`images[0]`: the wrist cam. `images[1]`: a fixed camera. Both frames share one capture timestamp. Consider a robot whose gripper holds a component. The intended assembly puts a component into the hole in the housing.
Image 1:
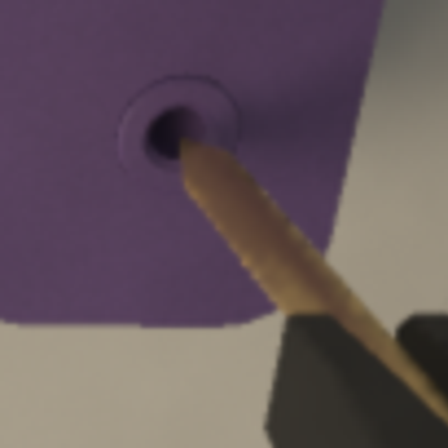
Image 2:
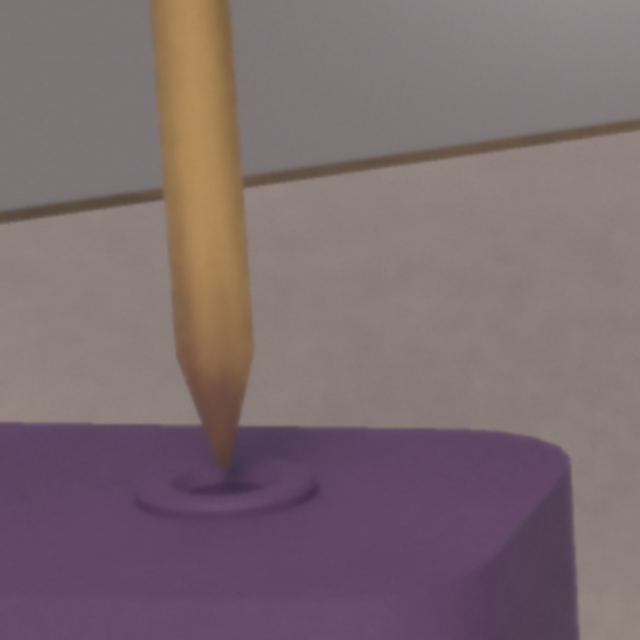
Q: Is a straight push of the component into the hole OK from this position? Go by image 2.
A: Yes. It's lined up and straight, so guide it straight in.
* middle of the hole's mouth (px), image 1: [181, 137]
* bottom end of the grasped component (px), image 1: [183, 141]
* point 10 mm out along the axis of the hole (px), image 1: [215, 178]
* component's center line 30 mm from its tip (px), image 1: [302, 283]
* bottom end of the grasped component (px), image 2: [223, 465]
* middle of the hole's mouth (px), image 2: [226, 480]
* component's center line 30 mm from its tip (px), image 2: [192, 39]
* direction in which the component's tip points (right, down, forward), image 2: [0.02, 0.96, 0.27]
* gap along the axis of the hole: 1.1 mm
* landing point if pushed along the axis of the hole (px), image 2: [224, 480]
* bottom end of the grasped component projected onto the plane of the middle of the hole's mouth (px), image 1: [179, 136]
